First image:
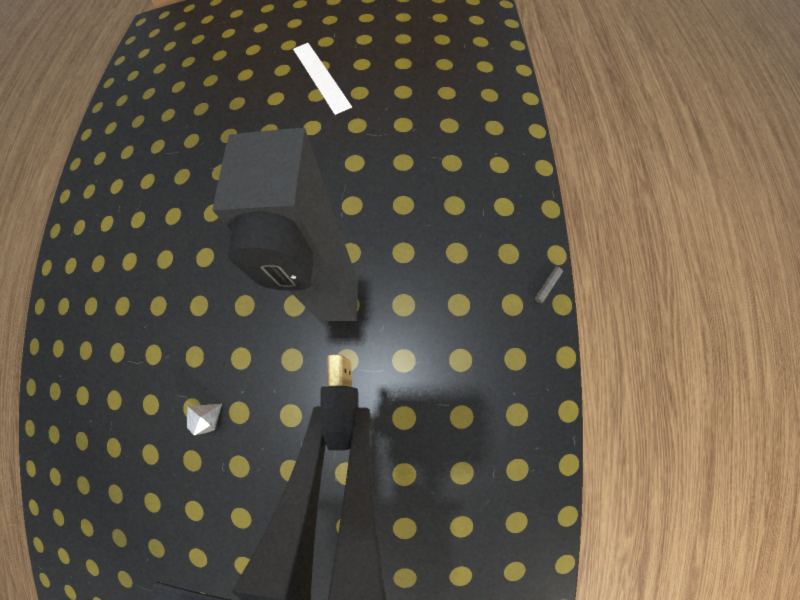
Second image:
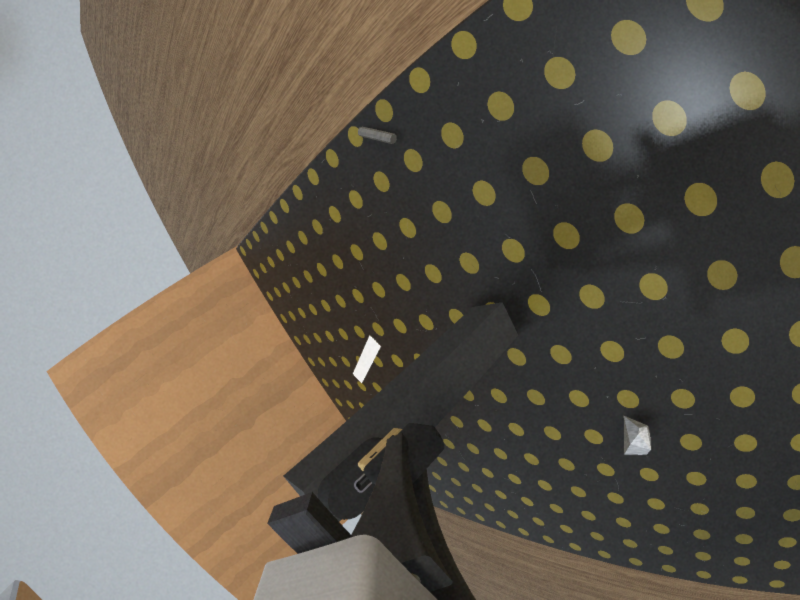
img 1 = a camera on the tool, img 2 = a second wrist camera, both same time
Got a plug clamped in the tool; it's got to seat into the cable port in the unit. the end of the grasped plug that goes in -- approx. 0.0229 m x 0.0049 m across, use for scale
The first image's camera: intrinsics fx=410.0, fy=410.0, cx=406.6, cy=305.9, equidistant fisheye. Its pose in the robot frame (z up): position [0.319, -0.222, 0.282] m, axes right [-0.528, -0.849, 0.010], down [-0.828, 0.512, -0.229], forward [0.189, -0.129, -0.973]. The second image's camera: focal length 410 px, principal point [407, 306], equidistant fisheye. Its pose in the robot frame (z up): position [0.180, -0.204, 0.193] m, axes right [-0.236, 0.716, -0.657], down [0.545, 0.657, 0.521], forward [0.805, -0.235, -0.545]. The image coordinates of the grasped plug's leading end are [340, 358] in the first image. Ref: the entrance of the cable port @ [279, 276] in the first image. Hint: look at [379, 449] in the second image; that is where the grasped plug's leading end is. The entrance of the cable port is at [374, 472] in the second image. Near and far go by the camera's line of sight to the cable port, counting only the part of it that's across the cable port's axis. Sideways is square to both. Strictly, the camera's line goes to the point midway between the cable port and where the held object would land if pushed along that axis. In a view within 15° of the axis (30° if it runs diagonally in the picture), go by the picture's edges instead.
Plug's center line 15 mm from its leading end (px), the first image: [341, 402]
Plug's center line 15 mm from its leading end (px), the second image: [399, 454]
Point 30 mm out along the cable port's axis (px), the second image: [410, 486]
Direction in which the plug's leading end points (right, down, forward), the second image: [-0.56, 0.15, 0.81]
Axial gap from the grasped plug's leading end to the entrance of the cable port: 29.3 mm
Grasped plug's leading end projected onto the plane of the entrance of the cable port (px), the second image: [346, 438]
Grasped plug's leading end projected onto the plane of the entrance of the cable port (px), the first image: [343, 275]

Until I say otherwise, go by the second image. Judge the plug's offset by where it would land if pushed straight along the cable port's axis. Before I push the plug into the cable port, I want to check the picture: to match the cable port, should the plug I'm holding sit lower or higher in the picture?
lower

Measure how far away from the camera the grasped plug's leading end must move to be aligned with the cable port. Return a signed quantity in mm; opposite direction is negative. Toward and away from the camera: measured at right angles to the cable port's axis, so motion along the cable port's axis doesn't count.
21.4

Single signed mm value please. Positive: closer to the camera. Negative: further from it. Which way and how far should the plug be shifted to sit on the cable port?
-21.4

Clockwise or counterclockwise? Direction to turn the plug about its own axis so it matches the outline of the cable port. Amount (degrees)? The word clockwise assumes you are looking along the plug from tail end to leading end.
1 degree clockwise
